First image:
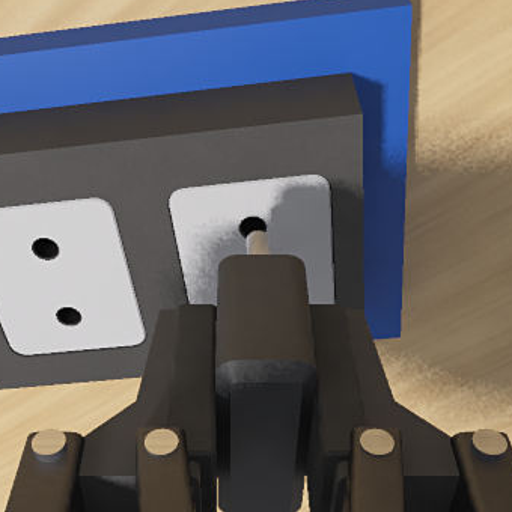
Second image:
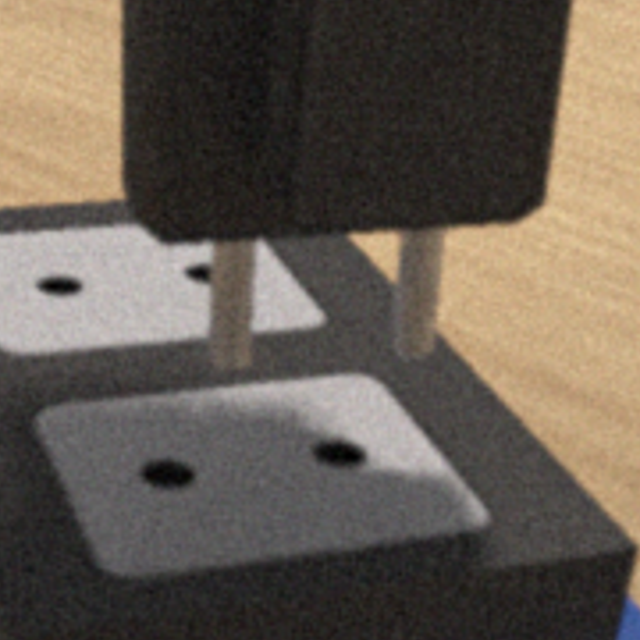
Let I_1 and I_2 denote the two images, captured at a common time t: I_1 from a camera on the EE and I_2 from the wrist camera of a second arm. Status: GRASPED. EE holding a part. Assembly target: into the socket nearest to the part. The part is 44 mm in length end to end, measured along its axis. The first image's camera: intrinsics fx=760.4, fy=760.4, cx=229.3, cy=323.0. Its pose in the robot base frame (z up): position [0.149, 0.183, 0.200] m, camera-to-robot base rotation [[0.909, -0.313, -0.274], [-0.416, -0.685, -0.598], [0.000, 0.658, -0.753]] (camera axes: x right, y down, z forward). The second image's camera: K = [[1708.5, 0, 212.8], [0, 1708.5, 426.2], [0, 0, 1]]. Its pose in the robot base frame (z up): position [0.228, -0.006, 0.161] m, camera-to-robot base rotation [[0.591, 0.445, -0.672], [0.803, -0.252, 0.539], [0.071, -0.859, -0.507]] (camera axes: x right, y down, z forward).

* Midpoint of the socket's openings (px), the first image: (257,264)
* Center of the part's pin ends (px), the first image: (256,276)
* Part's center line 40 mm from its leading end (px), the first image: (262,438)
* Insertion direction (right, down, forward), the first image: [0.00, -0.66, 0.75]
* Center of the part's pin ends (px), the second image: (321,356)
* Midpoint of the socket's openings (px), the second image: (255,463)
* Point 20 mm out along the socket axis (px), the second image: (272,289)
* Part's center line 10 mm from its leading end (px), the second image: (327,266)
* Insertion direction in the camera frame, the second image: [-0.07, 0.86, 0.51]
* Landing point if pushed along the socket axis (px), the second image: (309,458)
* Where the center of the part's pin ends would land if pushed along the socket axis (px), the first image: (255,241)
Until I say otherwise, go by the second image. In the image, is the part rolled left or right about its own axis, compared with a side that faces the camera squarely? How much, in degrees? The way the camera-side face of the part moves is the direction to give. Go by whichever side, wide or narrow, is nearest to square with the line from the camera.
Right, 17°
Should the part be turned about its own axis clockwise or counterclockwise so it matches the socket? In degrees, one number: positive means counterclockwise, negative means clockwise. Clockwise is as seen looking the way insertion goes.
7
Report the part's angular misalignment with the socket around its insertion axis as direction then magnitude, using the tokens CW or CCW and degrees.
CW 7
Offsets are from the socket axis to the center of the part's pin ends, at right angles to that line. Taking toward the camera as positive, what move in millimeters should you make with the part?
2 mm
